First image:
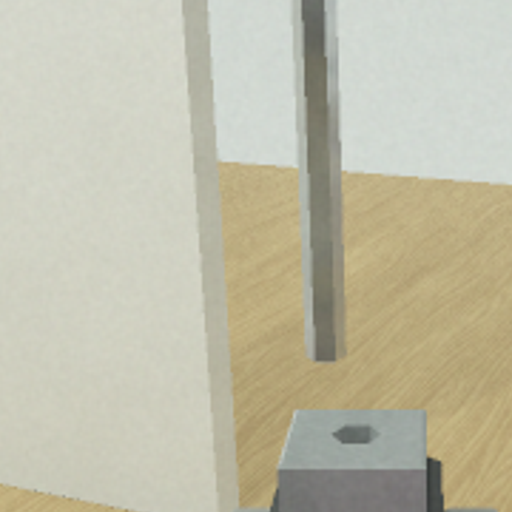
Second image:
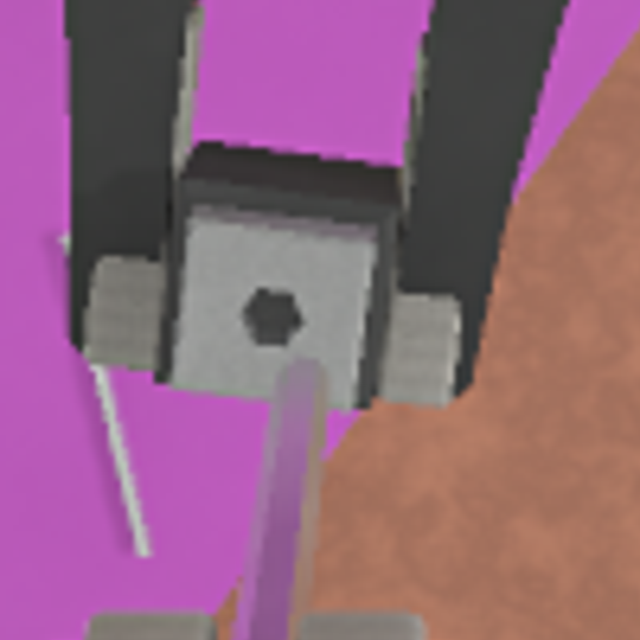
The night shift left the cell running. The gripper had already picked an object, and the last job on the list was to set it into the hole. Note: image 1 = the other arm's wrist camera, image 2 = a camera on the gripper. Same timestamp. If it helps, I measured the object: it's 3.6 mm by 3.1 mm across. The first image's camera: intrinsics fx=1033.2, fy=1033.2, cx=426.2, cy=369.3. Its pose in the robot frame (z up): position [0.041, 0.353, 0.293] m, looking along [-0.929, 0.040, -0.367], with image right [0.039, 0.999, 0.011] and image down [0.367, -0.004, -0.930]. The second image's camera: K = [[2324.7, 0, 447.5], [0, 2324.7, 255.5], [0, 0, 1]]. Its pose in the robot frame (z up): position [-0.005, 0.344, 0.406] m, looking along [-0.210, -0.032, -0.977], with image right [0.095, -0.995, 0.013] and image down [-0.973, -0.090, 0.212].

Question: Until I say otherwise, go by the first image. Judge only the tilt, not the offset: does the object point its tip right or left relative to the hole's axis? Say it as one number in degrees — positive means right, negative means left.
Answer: 0

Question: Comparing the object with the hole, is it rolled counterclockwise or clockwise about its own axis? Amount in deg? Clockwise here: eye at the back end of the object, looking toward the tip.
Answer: Hard to tell from this view: somewhere between 21 degrees clockwise and 8 degrees counterclockwise. I'd look again from closer, or from another side.

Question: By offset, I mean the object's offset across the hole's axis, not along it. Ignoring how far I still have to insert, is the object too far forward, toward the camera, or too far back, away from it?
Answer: It's too far back.

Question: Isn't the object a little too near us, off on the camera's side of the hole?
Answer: No

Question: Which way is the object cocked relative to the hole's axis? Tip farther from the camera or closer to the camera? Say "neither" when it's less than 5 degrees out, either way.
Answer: neither

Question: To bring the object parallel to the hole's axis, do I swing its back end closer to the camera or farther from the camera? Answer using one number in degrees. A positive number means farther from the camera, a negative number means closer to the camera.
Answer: -4
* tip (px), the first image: (326, 358)
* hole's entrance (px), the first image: (356, 434)
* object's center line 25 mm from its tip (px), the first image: (316, 65)
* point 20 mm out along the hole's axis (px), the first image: (350, 214)
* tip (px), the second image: (303, 378)
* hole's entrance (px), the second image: (271, 317)
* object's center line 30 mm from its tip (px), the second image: (279, 563)
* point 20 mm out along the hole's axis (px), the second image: (254, 398)
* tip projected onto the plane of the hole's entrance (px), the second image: (306, 353)
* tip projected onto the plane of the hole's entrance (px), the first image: (328, 424)

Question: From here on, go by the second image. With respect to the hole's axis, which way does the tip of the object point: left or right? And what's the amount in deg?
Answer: 0 degrees

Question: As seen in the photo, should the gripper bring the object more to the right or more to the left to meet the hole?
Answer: It should bring it more to the left.

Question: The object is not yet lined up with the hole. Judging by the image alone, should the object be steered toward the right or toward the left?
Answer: Toward the left
